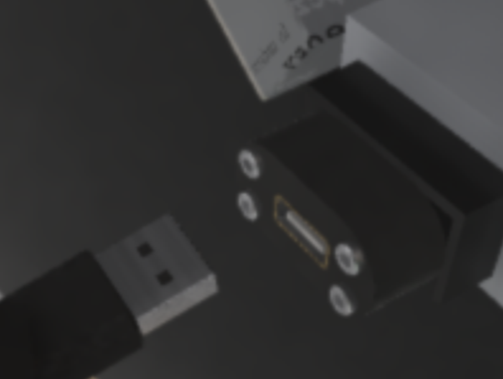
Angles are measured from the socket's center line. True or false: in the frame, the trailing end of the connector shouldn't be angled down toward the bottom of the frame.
True

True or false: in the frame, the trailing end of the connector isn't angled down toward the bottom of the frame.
False

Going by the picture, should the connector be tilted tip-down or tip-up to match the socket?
tip-down

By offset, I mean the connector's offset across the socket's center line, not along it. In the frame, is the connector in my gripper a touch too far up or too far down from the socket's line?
up

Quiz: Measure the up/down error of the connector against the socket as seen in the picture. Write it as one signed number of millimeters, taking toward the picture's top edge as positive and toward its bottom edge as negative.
+4.4 mm

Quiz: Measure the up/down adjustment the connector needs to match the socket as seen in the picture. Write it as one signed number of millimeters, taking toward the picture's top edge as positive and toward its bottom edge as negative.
-4.4 mm

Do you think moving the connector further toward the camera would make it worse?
Yes

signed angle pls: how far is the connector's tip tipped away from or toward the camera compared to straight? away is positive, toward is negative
-11°
